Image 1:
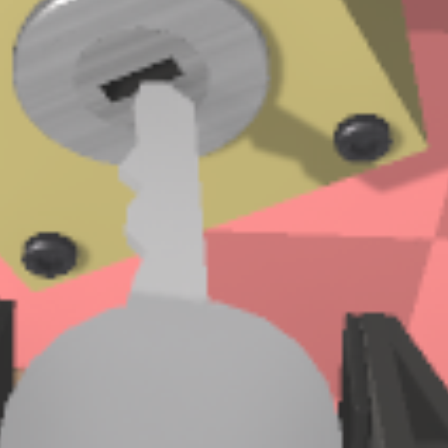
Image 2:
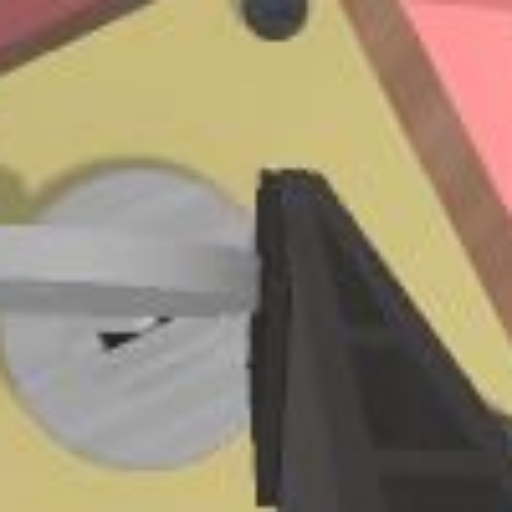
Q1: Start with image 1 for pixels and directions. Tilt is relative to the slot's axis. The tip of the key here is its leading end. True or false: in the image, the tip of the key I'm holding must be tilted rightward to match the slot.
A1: True
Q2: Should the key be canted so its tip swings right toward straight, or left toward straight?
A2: Right
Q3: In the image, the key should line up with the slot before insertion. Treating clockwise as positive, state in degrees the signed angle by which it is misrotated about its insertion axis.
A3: +28°
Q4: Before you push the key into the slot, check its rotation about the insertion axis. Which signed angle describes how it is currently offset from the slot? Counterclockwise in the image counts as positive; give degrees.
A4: -28°
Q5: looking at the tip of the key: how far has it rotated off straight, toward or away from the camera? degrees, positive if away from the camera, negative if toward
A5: -5°
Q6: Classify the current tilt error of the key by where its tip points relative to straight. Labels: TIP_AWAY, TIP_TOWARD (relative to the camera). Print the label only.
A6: TIP_TOWARD
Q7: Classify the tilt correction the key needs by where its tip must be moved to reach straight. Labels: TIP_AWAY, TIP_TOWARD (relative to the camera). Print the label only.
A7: TIP_AWAY
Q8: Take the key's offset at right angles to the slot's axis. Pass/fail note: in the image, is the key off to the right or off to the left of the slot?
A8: Off to the right
